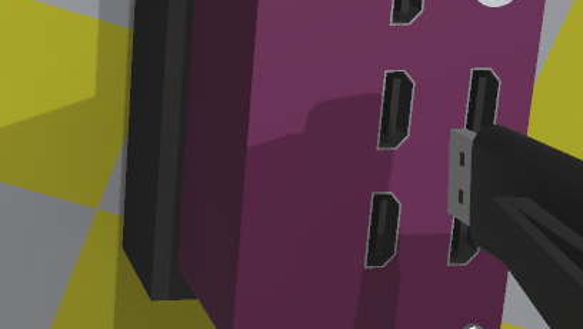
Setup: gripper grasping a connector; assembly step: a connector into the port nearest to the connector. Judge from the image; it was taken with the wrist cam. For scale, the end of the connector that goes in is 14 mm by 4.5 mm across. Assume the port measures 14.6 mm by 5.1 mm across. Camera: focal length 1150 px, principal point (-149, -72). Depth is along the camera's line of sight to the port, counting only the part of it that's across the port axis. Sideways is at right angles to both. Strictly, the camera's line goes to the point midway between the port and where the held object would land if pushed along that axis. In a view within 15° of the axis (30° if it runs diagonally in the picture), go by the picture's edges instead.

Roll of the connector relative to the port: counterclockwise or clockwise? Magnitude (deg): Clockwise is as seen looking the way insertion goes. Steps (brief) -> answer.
Across its tip, its midline runs from (460, 211) to (463, 128)
Matched to the port, that would run from (460, 211) to (463, 128)
So it's rolled about 0°
=> 0°
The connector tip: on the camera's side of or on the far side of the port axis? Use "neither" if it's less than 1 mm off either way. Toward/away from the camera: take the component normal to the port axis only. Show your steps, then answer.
Tip at (461, 170), port at (396, 109)
Gap along the axis ≈ 19.1 mm
Pushed straight in, it lands at (402, 124)
Its miss has a component of 14.5 px away from the camera
Scale that way ≈ 5.01 px/mm
Offset = 14.5 / 5.01 = 2.9 mm
=> Far side
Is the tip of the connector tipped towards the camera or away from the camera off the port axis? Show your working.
If it were straight, the connector would be seen about 38° from end-on
It's seen about 31° from end-on
Its tail end leans 38 - 31 = 7° towards the camera, so its tip points away from the camera
=> Away
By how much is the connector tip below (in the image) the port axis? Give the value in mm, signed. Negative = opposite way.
1.4
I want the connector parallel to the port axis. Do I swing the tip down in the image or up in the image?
Up
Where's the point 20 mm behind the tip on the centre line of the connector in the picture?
(533, 209)
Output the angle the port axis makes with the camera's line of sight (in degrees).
35
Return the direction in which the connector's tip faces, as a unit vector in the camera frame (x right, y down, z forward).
[0.00, -0.08, 1.00]
